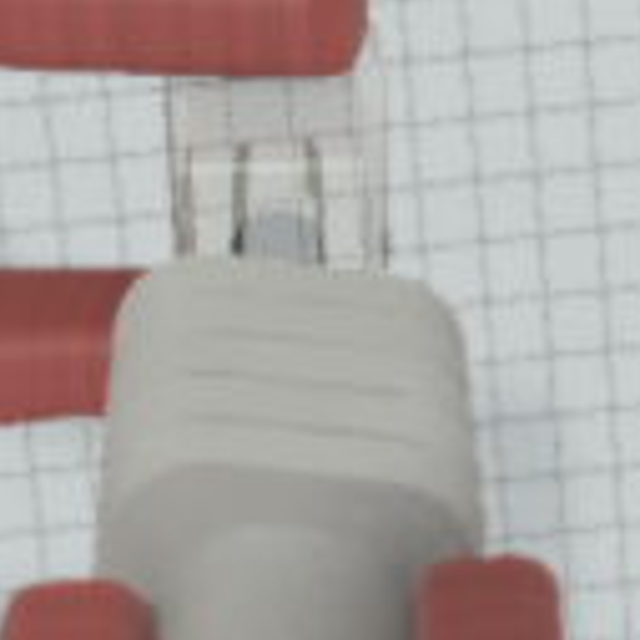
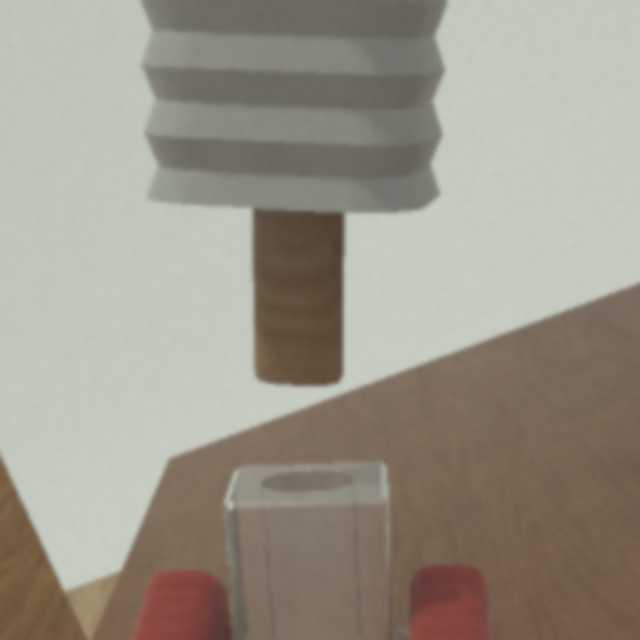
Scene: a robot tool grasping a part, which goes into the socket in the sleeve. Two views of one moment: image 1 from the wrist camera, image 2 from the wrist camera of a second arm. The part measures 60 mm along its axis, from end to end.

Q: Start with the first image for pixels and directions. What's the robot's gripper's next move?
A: Swing the part's back end 3.3 deg towards the camera, pivoting on its tip. Turn it 9.5 deg counterclockwise, as seen from its back end. Then push it straight in.
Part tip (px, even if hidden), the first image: (277, 323)
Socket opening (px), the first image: (278, 270)
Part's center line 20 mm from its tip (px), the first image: (278, 503)
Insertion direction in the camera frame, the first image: [-0.01, -0.57, 0.82]
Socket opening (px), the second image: (307, 481)
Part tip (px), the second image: (298, 379)
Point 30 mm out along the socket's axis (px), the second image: (284, 77)
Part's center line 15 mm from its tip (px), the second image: (298, 176)
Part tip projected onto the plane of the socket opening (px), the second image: (304, 481)
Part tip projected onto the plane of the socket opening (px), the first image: (277, 267)
